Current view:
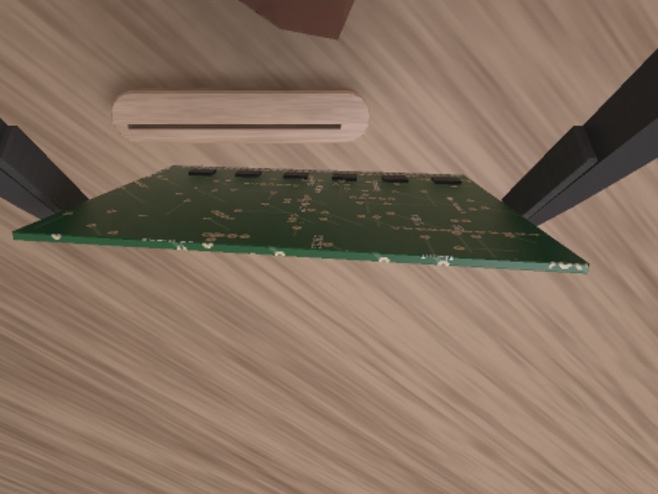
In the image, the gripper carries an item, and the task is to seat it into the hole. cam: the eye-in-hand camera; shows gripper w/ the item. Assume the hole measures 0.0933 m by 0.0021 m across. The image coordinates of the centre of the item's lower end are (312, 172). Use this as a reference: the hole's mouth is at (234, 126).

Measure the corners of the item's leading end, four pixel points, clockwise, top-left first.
(179, 165), (455, 174), (454, 179), (180, 170)
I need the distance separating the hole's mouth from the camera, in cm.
17.9 cm
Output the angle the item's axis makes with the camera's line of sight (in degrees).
12°
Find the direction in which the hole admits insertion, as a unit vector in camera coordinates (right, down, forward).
[0.00, -0.45, 0.89]
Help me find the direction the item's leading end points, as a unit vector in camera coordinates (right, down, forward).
[0.13, -0.32, 0.94]
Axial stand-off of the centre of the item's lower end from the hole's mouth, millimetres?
53 mm
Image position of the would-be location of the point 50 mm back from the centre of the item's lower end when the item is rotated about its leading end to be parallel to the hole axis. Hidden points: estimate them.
(321, 252)
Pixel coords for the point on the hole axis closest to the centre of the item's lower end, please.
(211, 164)
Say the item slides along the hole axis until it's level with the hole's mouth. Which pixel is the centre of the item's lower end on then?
(307, 132)
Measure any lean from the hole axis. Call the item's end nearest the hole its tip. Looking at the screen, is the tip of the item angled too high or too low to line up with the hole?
Too low
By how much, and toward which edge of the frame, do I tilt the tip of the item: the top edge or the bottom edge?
8° toward the top edge
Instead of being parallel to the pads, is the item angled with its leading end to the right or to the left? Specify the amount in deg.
right, 7°
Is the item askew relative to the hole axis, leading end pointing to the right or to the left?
right
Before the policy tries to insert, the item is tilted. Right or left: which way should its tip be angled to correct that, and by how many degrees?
Left, 7 degrees
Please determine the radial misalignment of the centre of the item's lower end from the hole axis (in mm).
32 mm
